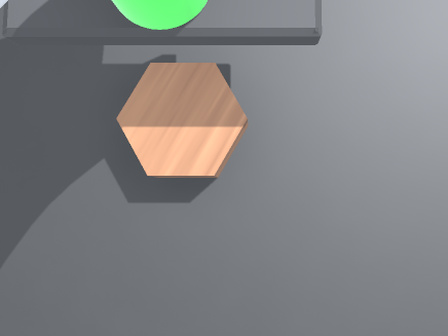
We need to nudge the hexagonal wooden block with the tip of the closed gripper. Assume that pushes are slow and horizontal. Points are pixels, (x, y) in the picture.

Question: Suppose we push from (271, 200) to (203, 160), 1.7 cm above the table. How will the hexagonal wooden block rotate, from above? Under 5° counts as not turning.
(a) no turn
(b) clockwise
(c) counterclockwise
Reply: b

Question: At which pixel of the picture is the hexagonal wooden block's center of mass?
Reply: (185, 122)

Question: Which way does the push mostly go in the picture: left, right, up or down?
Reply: left
